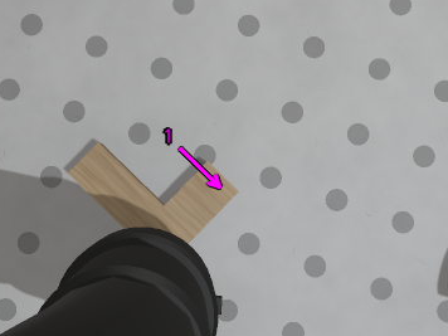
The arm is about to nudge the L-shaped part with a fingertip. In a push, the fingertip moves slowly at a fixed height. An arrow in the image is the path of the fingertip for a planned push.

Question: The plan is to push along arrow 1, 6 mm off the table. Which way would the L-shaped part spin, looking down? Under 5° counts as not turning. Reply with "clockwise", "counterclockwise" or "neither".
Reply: clockwise
